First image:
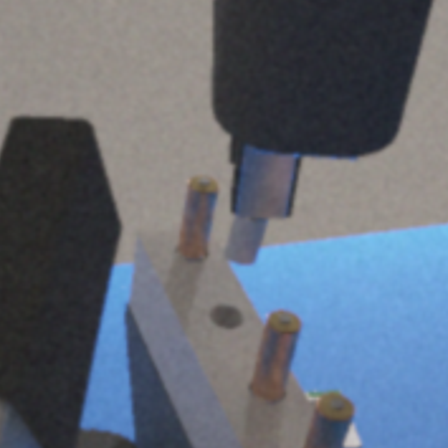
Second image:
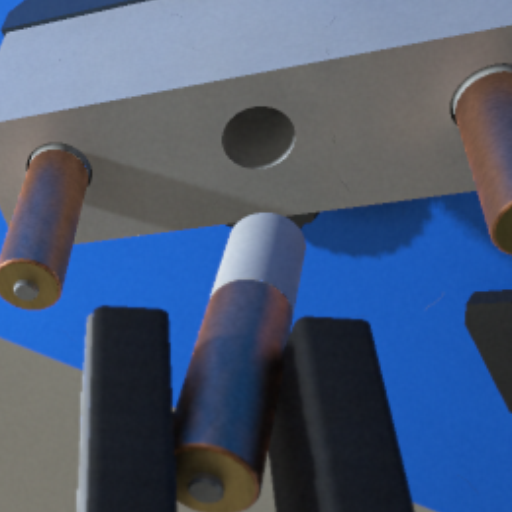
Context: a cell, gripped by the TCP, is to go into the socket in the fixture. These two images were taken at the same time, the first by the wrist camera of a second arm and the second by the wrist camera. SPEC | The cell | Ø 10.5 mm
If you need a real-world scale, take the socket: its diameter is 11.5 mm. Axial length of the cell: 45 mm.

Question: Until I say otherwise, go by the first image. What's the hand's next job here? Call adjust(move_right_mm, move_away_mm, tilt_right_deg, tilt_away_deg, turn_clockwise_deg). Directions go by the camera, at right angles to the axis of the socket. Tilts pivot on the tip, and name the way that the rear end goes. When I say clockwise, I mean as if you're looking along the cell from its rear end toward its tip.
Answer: adjust(-0.3, 1.2, -4, -10, 0)
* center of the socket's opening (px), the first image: [226, 316]
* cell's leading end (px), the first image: [239, 257]
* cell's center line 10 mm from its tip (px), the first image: [247, 229]
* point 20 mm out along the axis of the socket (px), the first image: [236, 269]
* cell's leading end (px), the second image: [266, 244]
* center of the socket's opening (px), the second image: [258, 138]
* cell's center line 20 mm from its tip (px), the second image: [244, 333]
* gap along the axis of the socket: 25.8 mm
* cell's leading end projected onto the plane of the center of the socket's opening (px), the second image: [266, 139]
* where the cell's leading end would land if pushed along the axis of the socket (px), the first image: [226, 319]

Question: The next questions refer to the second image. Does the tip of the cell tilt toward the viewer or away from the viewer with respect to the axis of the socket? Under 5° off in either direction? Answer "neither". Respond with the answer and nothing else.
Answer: away
